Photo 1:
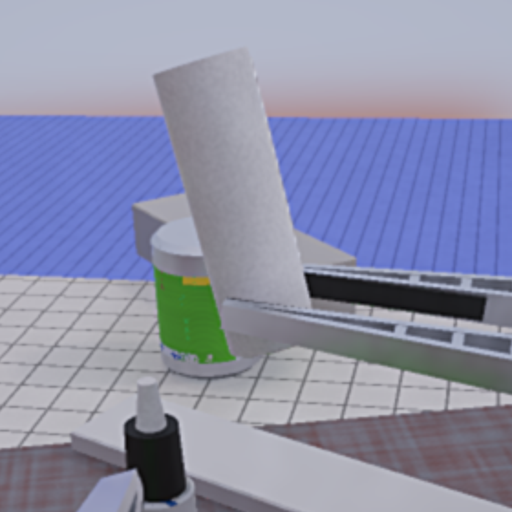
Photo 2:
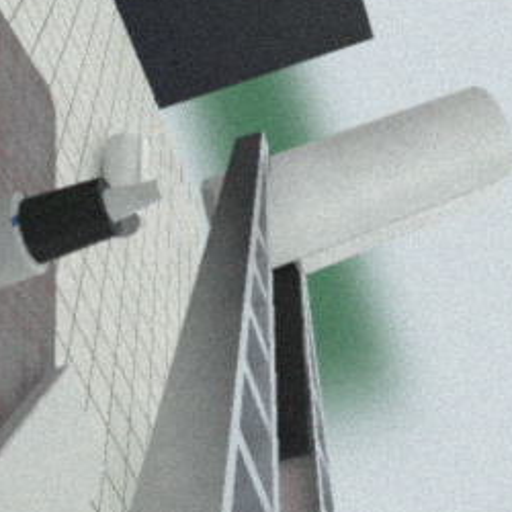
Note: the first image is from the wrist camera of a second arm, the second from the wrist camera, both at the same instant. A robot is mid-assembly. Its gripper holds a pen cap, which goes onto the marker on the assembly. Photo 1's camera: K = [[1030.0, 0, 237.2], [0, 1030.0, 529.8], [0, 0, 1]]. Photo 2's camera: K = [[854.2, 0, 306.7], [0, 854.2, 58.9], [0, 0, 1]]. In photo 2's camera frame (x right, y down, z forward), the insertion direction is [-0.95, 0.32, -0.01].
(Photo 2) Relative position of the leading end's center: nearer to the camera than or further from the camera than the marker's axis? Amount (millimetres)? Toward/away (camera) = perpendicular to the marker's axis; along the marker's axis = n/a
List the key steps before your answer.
Photo 2: leading end at [218, 231], marker at [160, 188]
Photo 1: leading end at [273, 342], marker at [146, 380]
Let g be the gap along the axis, d the offset away from photo 2's camera, and s the offset downward in photo 2
s ≈ 9.3 mm
In photo 2 it looks 6.1 mm out along the axis: 0.98 g + 0.2 d - 0.01 s = 6.1
In photo 1 it looks 22.8 mm across the axis (right is positive): -0.65 d + 0.76 s = 22.8
Solving: g = 11.3 mm, d = -24.2 mm
Answer: 24.2 mm nearer
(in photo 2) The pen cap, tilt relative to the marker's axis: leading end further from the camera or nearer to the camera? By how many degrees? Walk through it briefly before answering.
If it were straight, the pen cap would be seen about 81° from end-on
It's seen about 98° from end-on
Its tail end leans 98 - 81 = 17° further from the camera, so its leading end points nearer to the camera
Answer: 17° nearer
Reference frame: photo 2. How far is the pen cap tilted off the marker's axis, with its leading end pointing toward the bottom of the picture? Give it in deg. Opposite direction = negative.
+1
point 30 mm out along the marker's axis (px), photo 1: [131, 223]
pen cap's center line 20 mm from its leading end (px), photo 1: [243, 228]
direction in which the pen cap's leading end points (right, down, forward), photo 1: [0.26, 0.88, 0.38]
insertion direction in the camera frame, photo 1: [0.04, 0.83, 0.56]
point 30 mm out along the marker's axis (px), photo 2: [322, 134]
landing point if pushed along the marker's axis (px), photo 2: [147, 255]
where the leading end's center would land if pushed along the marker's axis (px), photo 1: [275, 398]
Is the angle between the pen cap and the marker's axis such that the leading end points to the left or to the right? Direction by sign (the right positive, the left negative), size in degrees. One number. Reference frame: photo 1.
+13
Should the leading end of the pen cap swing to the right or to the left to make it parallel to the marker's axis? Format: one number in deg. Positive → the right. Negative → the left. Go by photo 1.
-13
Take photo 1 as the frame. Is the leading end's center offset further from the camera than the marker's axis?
no
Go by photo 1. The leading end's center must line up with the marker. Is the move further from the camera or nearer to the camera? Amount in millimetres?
10.5 mm further
